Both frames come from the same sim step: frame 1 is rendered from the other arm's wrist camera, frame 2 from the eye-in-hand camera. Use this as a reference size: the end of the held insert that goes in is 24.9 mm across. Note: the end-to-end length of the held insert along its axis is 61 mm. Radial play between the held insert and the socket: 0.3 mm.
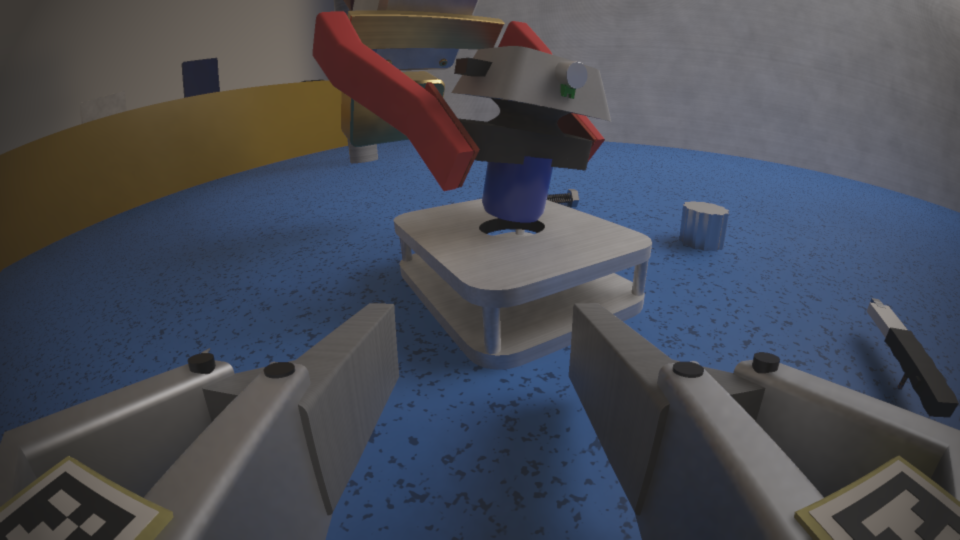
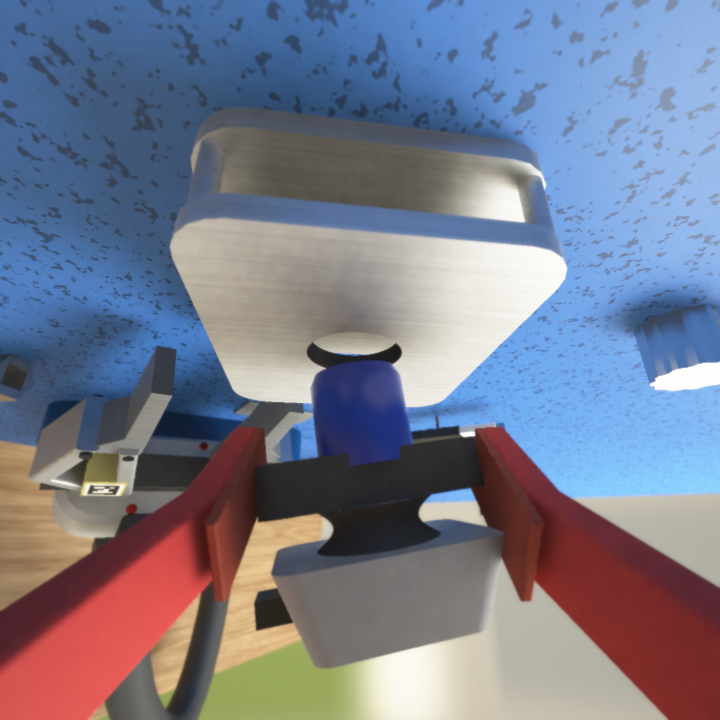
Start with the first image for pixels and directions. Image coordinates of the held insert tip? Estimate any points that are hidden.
(511, 212)
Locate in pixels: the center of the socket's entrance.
(512, 226)
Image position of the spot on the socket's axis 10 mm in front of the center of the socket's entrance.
(511, 202)
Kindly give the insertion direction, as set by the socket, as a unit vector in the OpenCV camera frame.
[0.05, 0.91, 0.41]
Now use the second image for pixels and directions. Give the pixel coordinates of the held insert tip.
(354, 372)
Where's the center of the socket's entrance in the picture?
(354, 354)
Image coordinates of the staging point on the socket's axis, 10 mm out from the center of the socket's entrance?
(354, 387)
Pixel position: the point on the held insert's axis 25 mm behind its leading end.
(367, 465)
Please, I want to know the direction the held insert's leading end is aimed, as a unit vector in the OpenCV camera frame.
[-0.15, -0.95, 0.28]
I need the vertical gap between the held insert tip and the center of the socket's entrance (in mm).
5.5 mm
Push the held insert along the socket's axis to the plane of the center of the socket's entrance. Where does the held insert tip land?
(354, 354)
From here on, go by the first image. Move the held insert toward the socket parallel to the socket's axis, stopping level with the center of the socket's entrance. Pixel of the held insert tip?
(511, 226)
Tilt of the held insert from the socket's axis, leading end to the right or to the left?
left
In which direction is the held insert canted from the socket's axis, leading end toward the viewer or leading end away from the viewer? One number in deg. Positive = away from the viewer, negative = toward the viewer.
1
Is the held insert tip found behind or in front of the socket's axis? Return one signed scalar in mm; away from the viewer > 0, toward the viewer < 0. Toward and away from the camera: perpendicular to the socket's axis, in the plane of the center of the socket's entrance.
-0.1
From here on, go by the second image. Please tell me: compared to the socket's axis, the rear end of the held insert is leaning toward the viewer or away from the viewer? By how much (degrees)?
away, 7 degrees
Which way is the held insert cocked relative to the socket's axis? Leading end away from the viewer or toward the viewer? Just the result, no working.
toward
